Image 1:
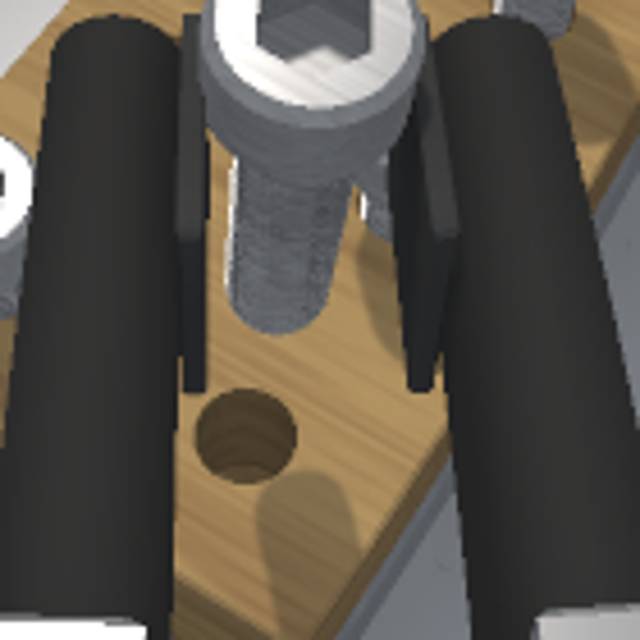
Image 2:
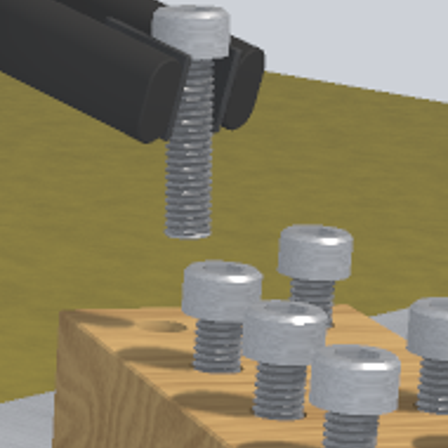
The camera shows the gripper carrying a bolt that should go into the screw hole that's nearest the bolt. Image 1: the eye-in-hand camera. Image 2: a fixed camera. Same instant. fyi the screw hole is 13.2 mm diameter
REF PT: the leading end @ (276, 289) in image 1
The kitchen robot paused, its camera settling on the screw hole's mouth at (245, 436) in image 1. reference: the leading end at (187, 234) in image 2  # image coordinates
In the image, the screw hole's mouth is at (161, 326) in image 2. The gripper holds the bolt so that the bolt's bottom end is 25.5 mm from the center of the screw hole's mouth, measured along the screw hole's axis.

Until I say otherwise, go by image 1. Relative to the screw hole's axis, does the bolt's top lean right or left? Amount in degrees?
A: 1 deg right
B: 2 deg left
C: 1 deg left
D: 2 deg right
D
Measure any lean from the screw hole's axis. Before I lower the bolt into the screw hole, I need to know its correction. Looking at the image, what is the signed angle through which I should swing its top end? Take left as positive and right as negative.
2°
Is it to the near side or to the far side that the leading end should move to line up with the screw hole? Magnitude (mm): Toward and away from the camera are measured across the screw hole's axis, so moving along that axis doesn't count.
Near side, 9 mm
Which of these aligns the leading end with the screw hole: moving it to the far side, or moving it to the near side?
Near side
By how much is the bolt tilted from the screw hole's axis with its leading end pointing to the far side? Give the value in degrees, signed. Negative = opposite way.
+2
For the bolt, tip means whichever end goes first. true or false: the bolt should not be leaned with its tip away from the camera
true
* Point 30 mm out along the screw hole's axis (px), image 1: (248, 342)
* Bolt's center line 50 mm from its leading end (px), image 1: (309, 55)
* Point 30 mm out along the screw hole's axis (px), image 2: (169, 209)
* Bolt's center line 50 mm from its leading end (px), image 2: (191, 30)
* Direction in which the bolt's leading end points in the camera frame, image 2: [-0.01, 0.95, 0.30]
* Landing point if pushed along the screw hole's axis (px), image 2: (180, 334)
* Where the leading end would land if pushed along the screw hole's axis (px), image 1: (270, 373)
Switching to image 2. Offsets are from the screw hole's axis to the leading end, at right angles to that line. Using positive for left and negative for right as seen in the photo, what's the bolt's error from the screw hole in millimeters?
-5 mm
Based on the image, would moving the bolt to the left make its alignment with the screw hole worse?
No
